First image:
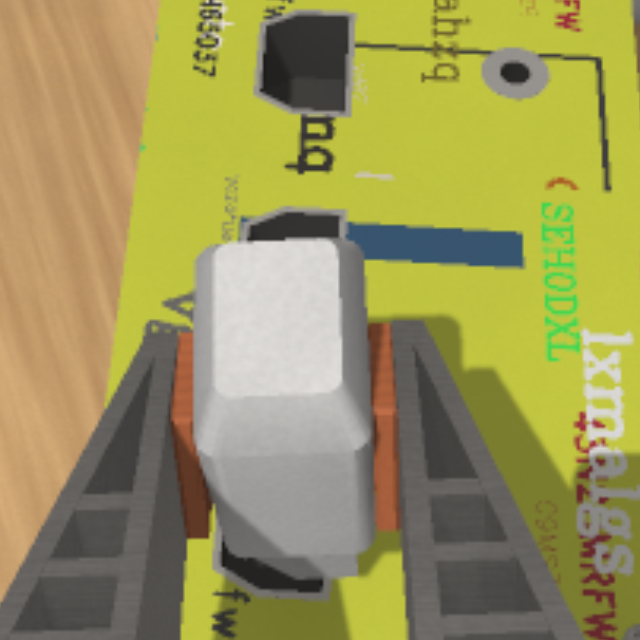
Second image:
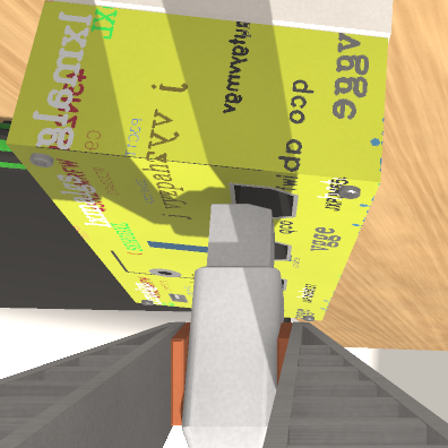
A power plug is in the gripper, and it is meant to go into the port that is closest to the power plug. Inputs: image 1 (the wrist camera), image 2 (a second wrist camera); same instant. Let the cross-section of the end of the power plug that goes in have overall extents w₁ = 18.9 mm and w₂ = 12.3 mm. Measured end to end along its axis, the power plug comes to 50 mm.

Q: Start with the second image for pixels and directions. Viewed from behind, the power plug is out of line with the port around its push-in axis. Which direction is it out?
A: Counterclockwise
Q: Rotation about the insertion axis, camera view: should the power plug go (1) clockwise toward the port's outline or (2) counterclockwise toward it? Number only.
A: 1
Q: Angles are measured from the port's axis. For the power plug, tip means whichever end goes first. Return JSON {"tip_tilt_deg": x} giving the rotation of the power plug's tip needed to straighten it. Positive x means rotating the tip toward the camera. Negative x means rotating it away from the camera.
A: {"tip_tilt_deg": 6.5}
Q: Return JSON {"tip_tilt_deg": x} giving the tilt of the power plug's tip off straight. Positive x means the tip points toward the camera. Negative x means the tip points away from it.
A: {"tip_tilt_deg": -6.5}
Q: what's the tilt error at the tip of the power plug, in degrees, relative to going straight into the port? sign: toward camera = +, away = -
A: -6.5°
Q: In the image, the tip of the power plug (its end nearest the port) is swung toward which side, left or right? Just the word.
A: left
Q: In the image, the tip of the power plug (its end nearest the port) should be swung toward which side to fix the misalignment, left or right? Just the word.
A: right
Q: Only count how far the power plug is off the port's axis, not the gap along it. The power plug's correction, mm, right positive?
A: 3.6 mm
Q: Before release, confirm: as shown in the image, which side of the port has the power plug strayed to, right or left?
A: Left
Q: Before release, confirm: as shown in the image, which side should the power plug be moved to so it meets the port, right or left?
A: Right
